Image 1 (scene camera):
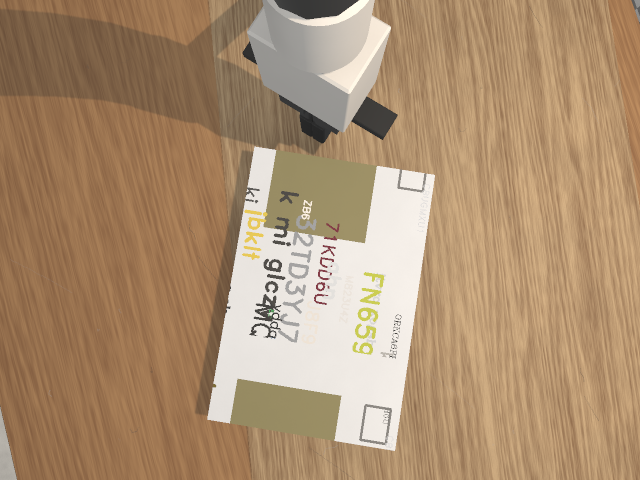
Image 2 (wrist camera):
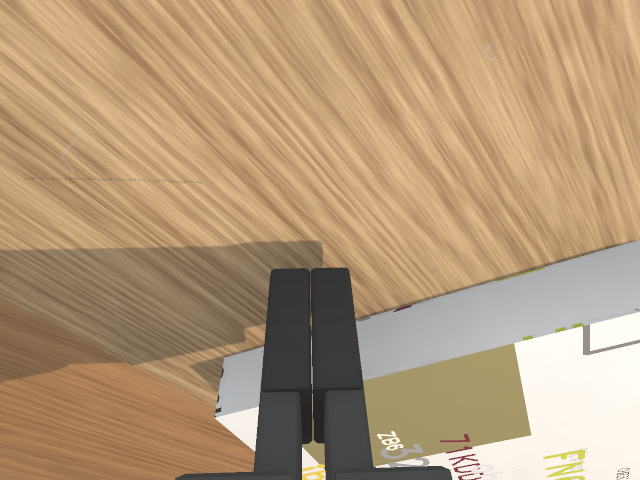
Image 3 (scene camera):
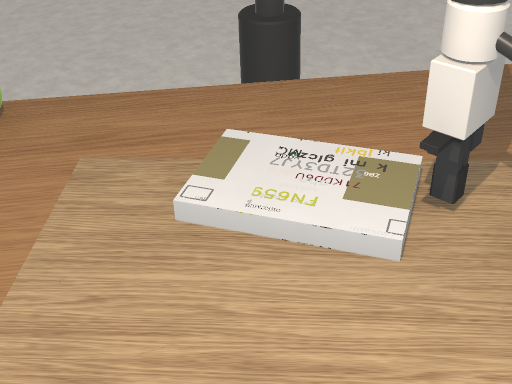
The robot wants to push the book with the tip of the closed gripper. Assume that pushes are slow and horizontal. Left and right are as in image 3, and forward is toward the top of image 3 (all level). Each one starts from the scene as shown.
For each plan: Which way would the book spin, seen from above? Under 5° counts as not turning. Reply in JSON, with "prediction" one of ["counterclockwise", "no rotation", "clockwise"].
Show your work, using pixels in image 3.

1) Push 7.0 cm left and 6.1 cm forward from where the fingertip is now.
Center of mass: [302, 187]
Path: [446, 195] to [355, 159]
Looking along the push, its line passes 6.7 cm right of the center of mass.
Pushing on the right turns it counterclockwise.
Answer: {"prediction": "counterclockwise"}

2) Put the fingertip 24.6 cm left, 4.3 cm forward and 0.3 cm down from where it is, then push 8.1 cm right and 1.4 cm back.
Center of mass: [302, 187]
Path: [166, 177] to [254, 184]
Looking along the push, its line passes 0.3 cm left of the center of mass.
That leaves almost no lever to turn it.
Answer: {"prediction": "no rotation"}

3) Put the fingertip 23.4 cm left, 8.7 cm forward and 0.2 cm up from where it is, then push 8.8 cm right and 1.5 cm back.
Center of mass: [302, 187]
Path: [183, 148] to [273, 154]
Looking along the push, its line passes 4.9 cm left of the center of mass.
Pushing on the left turns it clockwise.
Answer: {"prediction": "clockwise"}
